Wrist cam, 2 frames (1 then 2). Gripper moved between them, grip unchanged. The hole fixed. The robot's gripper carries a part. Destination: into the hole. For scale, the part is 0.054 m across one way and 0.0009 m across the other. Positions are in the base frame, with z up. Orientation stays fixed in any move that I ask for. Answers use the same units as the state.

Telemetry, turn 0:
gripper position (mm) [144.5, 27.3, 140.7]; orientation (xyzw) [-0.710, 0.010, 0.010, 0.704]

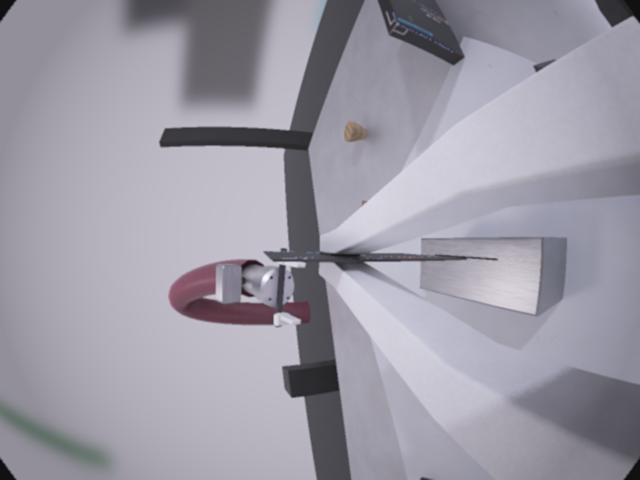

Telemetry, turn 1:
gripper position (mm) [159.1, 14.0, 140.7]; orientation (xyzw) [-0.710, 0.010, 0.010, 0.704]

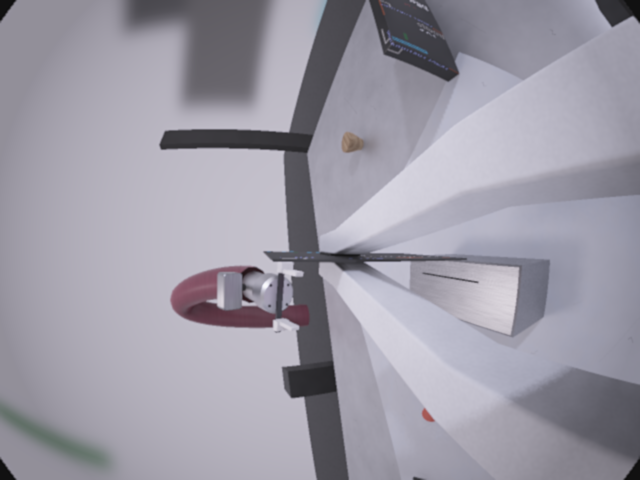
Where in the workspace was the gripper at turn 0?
[144.5, 27.3, 140.7]
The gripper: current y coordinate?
14.0 mm
